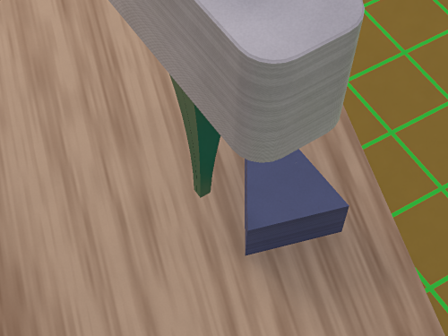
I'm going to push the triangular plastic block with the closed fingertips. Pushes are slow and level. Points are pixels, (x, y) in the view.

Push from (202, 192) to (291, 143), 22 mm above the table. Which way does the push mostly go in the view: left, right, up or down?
right

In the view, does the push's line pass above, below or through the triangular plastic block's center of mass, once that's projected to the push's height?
Above it

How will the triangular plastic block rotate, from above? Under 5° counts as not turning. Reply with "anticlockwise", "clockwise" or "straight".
clockwise
